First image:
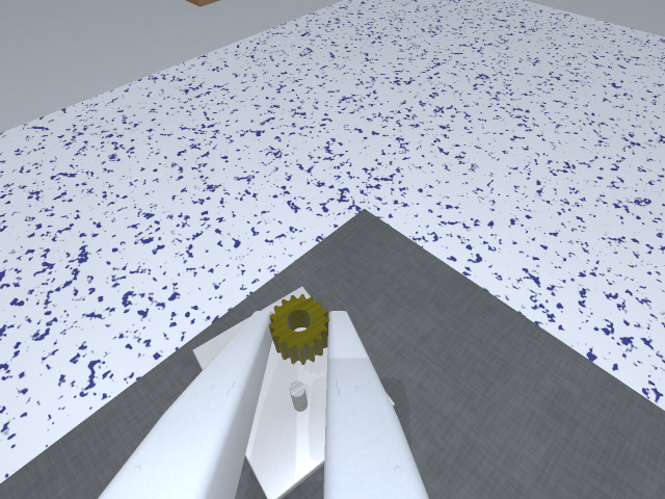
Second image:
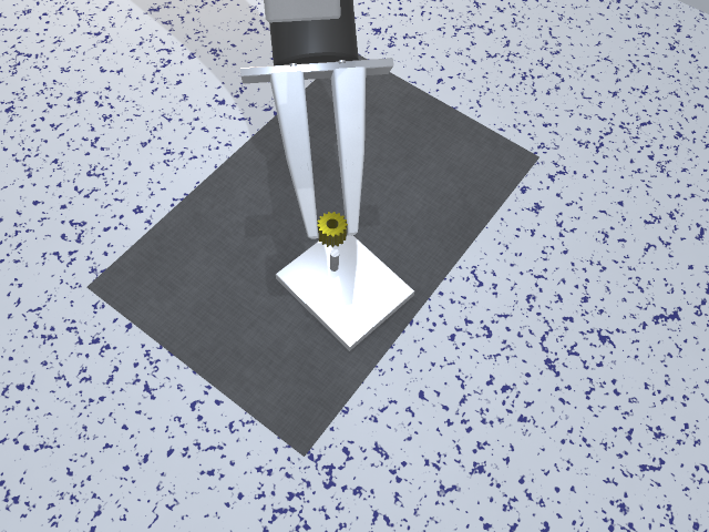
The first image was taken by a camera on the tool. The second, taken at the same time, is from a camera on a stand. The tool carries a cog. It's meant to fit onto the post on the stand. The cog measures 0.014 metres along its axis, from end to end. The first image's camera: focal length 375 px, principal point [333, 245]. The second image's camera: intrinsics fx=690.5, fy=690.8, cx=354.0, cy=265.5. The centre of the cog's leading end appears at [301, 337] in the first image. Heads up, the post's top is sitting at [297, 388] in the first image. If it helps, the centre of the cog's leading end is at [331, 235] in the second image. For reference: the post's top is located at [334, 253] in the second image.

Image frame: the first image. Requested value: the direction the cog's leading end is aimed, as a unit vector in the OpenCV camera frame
[0.00, 0.62, 0.78]
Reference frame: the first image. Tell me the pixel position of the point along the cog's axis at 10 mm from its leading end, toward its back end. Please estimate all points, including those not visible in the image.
[299, 325]
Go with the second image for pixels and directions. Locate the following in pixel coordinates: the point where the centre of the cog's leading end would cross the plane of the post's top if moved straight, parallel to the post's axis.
[330, 261]
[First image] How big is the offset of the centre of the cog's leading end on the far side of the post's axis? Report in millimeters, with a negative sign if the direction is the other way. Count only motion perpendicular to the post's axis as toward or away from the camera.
5.9
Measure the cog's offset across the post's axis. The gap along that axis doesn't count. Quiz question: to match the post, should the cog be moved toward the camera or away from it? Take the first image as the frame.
Toward it
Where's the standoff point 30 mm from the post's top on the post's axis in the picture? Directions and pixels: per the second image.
[336, 232]
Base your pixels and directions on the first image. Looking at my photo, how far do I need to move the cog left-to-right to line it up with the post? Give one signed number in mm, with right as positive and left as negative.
-5.6 mm
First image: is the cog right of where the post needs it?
yes
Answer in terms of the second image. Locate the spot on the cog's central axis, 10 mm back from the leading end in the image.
[332, 227]
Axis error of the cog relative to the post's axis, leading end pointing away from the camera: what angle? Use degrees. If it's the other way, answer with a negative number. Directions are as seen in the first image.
1
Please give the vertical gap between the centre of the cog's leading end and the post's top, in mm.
37.5
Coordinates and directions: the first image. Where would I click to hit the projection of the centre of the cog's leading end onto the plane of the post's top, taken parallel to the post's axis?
[307, 373]
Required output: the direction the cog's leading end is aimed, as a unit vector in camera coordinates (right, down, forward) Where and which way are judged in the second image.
[-0.05, 0.51, 0.86]
